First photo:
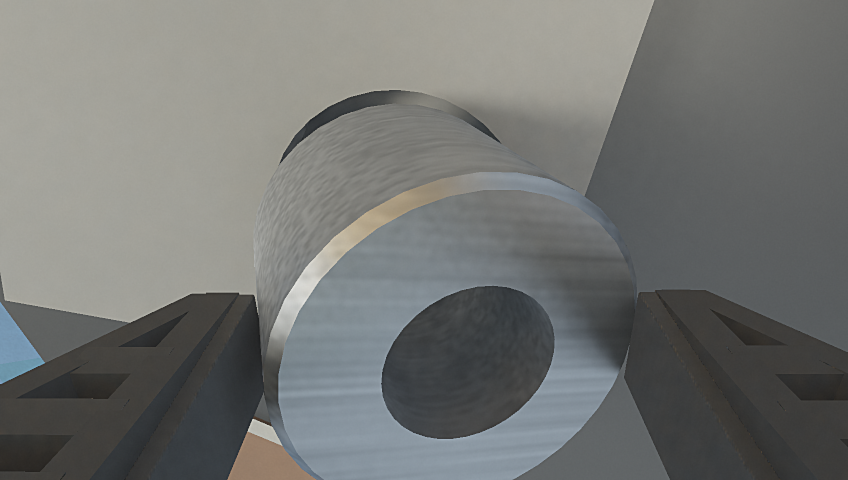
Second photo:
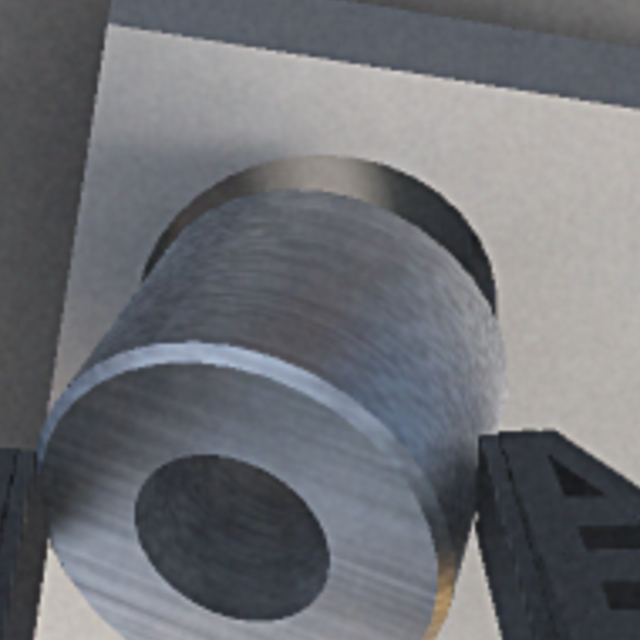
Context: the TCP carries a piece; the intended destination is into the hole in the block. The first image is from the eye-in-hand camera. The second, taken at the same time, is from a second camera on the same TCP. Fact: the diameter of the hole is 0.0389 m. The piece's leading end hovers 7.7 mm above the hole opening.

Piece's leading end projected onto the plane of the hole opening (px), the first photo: (397, 217)
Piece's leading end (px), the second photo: (319, 355)
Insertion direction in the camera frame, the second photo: [0.03, -0.42, 0.91]

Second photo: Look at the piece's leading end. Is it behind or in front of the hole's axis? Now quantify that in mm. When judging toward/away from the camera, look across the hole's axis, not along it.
0 mm
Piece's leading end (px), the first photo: (393, 239)
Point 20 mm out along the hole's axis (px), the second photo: (329, 427)
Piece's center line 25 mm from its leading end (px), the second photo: (246, 506)
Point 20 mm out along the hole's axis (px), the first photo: (385, 283)
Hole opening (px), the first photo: (396, 217)
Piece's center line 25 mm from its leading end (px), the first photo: (454, 339)
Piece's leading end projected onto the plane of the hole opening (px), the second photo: (315, 315)

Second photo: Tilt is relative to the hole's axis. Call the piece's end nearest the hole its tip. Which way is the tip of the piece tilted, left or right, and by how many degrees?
Right, 19 degrees

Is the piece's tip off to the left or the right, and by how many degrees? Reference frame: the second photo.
The right, 19°
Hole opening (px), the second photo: (315, 316)
